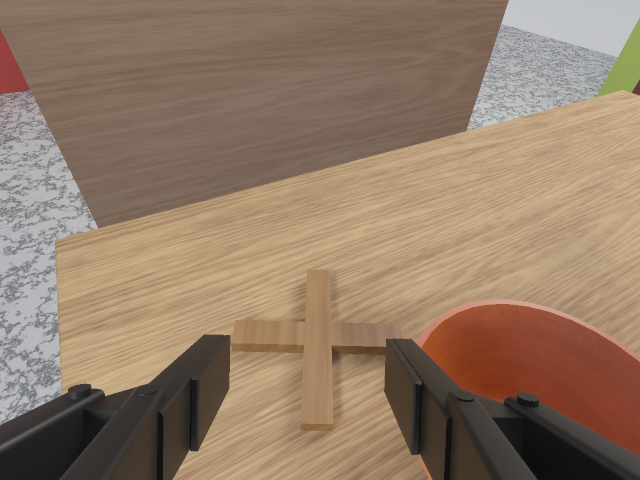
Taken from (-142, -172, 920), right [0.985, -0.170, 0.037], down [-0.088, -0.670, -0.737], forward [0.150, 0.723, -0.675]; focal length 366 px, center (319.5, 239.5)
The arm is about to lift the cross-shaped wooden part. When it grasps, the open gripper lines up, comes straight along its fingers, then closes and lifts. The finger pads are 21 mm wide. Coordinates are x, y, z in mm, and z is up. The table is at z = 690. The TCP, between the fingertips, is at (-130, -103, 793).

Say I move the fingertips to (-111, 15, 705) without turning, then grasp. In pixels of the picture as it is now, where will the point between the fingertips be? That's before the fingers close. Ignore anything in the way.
(308, 279)

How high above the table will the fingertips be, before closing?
15 mm

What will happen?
It's held firmly, and lifts cleanly.

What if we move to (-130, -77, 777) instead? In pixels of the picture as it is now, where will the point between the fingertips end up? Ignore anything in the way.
(298, 328)

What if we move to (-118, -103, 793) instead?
(338, 359)

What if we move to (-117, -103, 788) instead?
(341, 363)

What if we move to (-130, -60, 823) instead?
(293, 228)
